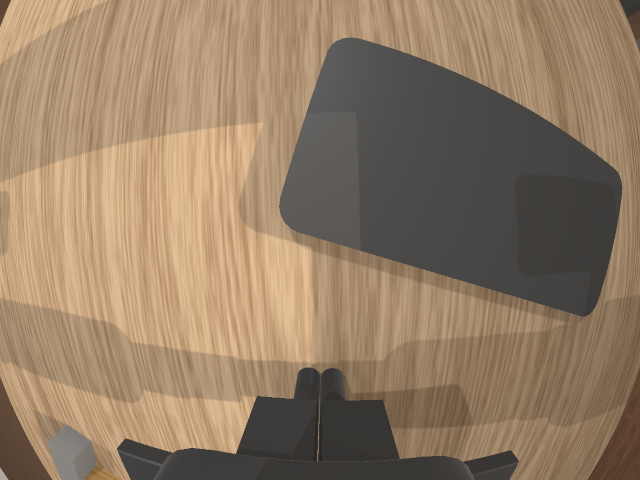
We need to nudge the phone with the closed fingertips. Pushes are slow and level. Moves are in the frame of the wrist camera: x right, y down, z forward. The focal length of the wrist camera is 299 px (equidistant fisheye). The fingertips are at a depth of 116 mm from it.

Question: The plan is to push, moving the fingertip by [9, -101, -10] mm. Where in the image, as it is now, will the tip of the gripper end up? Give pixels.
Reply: [344, 132]

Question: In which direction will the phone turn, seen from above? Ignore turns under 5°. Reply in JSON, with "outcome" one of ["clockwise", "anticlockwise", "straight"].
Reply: {"outcome": "clockwise"}
